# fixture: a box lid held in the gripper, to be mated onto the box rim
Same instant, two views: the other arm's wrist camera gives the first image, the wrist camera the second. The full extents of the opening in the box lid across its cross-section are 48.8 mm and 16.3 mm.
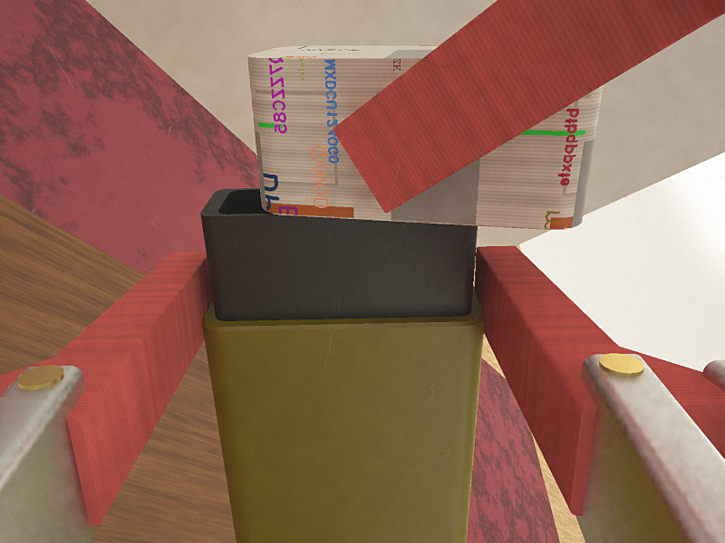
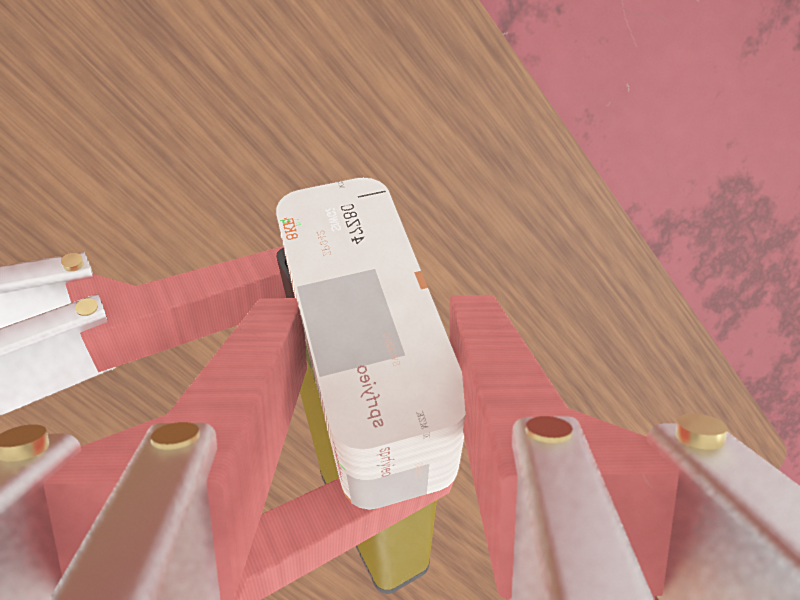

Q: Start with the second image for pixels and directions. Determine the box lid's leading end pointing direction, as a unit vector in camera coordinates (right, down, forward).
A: [0.00, 0.60, 0.80]
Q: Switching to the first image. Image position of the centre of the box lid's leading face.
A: (418, 201)
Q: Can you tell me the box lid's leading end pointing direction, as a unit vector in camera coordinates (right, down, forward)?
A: [0.02, 0.90, 0.43]
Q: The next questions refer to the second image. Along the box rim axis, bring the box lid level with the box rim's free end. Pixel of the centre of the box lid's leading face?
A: (369, 370)
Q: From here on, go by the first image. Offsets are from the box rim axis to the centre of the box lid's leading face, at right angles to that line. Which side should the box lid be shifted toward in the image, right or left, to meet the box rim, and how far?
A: Left, 14 mm
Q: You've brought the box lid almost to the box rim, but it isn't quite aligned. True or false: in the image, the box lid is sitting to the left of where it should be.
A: False
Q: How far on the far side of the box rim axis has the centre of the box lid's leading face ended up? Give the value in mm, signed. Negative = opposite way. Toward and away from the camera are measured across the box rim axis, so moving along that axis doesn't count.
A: -2
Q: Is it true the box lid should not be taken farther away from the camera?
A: No
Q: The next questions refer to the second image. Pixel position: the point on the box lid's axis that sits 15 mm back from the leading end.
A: (365, 326)
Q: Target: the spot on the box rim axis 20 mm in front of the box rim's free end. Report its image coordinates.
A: (343, 251)
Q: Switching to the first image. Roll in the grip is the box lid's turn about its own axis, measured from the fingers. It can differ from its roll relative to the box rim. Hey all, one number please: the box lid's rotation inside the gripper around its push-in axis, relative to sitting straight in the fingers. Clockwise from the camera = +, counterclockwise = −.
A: -15.4°
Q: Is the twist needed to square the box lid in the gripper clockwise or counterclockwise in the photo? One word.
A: clockwise
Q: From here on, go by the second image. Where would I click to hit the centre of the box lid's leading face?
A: (369, 370)
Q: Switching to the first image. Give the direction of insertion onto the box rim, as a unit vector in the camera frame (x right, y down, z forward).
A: [0.02, 0.90, 0.43]
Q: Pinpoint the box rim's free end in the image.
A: (340, 199)
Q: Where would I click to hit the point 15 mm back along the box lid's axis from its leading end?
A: (420, 115)
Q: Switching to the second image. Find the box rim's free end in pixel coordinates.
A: (350, 314)
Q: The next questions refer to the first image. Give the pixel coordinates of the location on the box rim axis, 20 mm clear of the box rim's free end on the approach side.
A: (336, 84)
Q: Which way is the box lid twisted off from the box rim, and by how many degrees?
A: Clockwise, 12.2°
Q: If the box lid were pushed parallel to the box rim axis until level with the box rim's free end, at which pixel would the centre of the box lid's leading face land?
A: (418, 202)
